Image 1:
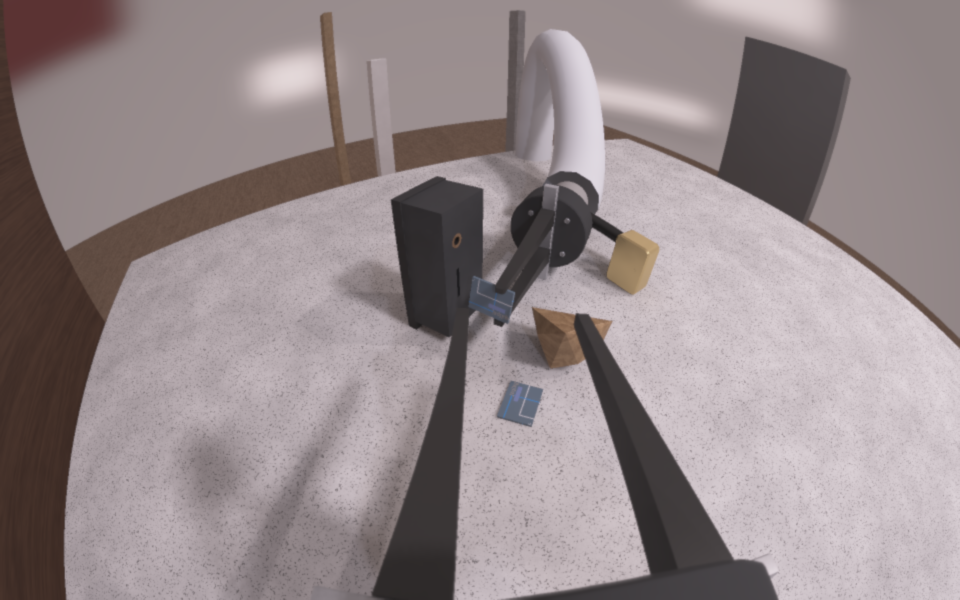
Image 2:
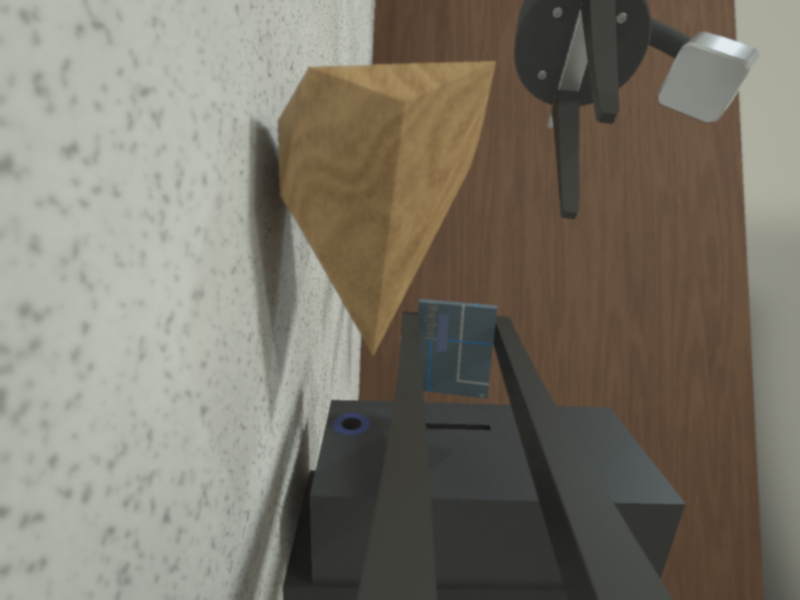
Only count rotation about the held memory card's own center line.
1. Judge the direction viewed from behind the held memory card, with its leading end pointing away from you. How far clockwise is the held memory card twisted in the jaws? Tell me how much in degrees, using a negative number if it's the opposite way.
11
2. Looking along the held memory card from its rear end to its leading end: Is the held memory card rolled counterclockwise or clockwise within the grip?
Clockwise
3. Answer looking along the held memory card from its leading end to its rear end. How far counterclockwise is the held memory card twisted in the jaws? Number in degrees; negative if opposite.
11
